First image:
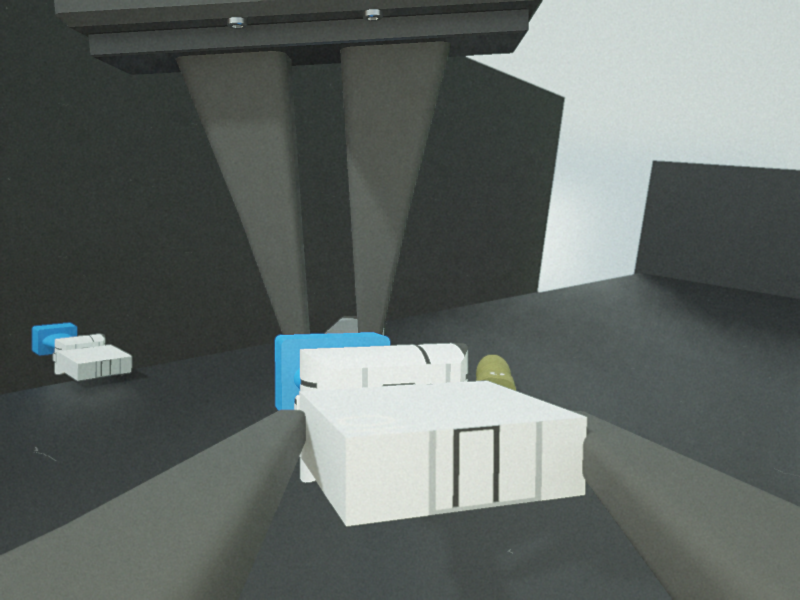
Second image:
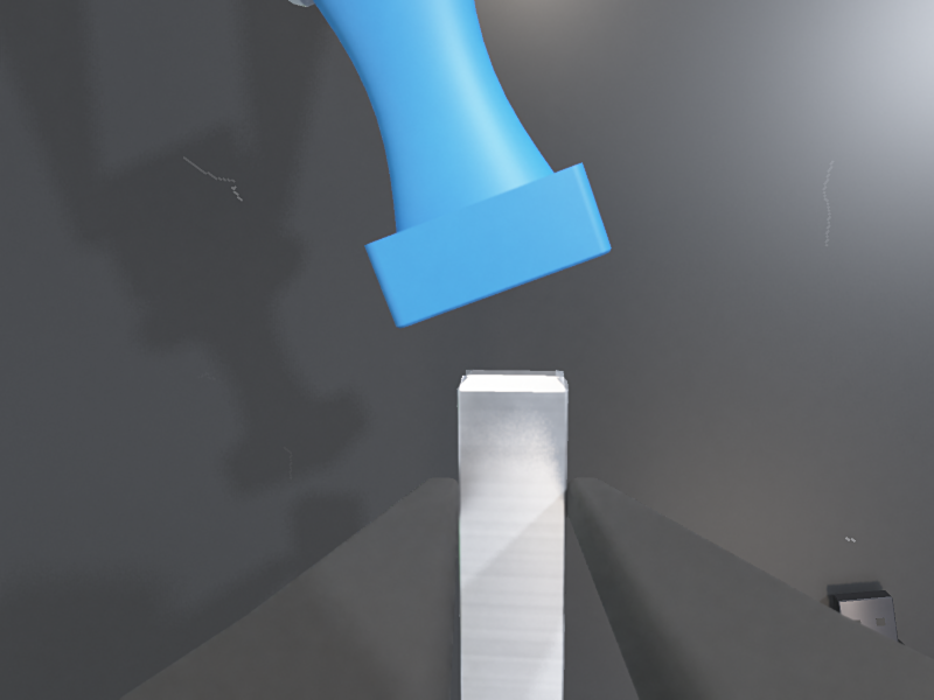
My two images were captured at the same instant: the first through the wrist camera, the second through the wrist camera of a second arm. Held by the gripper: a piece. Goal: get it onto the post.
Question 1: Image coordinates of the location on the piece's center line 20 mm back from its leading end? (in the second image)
(445, 125)
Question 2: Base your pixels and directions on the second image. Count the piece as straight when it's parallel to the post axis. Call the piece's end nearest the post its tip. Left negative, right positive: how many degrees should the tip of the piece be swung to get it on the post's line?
-20°
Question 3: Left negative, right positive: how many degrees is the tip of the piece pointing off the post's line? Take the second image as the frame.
20°
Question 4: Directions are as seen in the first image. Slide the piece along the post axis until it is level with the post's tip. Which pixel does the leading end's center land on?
(333, 362)
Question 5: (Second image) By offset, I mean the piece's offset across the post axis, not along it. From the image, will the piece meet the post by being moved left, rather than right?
No
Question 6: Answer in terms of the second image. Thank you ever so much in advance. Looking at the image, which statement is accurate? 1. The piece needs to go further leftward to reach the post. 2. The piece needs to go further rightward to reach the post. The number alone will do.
2
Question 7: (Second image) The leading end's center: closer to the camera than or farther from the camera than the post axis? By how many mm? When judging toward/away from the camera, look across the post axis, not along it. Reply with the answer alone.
5.5 mm closer
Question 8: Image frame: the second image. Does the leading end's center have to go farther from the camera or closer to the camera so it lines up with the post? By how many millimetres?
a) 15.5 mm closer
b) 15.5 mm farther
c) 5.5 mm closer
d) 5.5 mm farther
d
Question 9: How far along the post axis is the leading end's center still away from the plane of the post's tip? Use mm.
12.4 mm
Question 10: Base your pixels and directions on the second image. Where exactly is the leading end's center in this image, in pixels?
(503, 283)
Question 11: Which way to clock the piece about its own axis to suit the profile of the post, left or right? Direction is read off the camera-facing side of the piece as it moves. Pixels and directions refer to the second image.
left
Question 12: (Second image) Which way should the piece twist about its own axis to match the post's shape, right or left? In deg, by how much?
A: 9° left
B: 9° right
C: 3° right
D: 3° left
D
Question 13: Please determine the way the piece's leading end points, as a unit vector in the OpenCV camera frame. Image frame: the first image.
[-0.33, -0.05, 0.94]
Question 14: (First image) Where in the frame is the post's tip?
(328, 382)
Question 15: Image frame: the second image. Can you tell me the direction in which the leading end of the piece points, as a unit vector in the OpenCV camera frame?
[0.35, 0.92, 0.16]
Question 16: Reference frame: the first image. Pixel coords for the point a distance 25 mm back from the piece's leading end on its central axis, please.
(353, 387)
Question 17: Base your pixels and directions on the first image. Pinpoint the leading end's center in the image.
(327, 370)
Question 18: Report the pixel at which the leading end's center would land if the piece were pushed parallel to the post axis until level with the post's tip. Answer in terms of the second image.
(503, 382)
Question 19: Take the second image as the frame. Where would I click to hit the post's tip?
(513, 373)
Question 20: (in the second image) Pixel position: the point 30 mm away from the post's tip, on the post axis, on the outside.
(513, 139)
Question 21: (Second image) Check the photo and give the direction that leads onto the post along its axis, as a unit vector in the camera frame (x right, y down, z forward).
[0.01, 0.98, 0.18]
